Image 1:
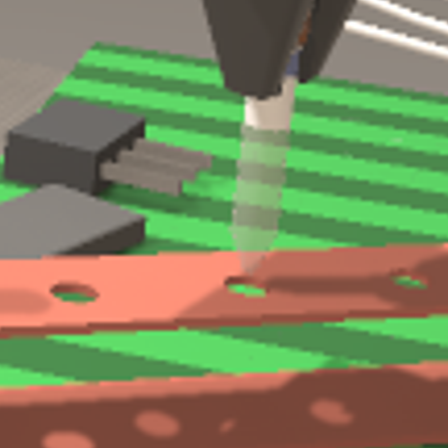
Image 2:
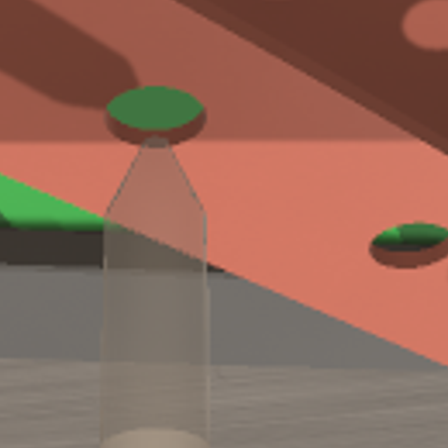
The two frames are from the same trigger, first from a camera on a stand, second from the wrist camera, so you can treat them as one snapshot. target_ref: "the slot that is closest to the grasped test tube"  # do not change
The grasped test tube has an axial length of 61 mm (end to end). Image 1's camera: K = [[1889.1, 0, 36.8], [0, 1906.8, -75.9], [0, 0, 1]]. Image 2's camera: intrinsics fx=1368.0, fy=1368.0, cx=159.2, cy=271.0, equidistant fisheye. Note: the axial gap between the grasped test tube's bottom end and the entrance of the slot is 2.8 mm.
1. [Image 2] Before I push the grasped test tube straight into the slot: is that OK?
Yes. It's lined up and straight, so guide it straight in.
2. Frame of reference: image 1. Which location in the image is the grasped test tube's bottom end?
(248, 271)
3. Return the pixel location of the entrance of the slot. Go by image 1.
(247, 285)
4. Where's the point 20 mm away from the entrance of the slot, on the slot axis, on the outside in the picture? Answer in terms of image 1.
(259, 188)
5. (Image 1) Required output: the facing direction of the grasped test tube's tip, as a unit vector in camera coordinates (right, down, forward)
[-0.09, 0.97, 0.20]
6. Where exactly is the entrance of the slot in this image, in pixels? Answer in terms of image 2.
(155, 117)
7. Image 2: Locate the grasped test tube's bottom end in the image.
(155, 143)
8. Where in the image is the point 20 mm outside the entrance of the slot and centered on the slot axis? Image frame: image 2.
(156, 308)
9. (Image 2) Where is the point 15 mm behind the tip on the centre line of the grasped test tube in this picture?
(155, 286)
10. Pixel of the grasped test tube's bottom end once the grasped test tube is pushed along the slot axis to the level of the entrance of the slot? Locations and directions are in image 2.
(155, 118)
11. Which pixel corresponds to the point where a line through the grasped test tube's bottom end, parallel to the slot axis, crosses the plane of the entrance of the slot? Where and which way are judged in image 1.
(247, 285)
